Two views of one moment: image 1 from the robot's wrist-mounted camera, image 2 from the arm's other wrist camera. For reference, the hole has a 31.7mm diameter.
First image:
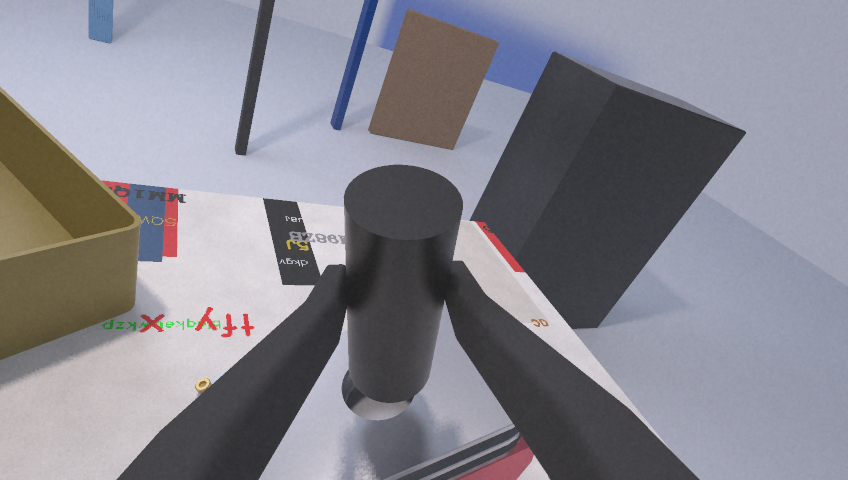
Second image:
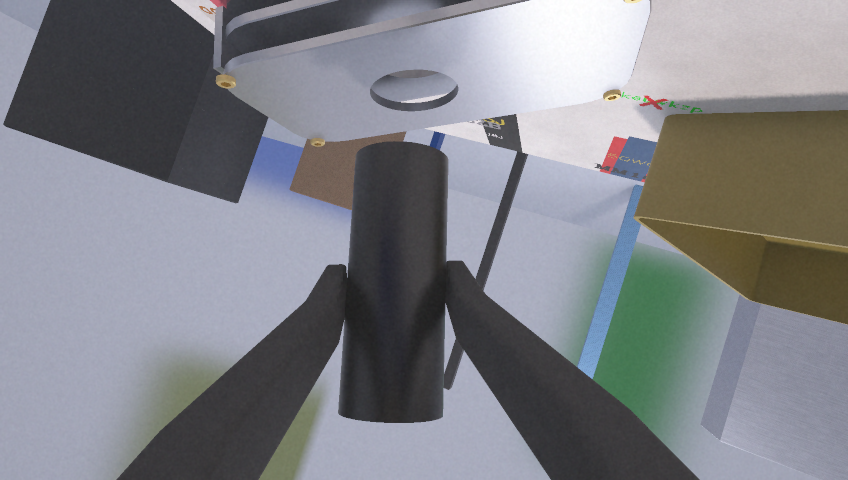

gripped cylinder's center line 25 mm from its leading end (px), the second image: x=398, y=235
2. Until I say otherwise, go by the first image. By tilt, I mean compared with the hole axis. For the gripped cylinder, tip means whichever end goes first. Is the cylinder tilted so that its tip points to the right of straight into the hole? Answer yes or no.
no
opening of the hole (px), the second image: x=414, y=92
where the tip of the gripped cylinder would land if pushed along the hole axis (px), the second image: x=399, y=79
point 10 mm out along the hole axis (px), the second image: x=415, y=118
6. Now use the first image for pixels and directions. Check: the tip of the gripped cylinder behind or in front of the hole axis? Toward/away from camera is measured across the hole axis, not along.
in front
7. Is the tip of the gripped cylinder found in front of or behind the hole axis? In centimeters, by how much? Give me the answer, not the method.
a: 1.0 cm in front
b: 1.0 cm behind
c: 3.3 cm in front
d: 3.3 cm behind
a
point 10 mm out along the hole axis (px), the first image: x=378, y=371
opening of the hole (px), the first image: x=379, y=384
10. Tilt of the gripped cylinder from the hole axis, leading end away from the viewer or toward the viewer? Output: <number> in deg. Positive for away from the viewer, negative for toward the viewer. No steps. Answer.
3
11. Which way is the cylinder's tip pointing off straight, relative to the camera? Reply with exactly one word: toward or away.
away
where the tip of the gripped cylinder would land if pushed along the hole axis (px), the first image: x=392, y=404
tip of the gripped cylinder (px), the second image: x=402, y=160
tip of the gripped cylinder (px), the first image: x=390, y=364
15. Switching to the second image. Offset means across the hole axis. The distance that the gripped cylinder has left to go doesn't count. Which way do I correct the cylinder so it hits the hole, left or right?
right
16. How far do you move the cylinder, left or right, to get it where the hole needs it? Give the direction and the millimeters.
5 mm right
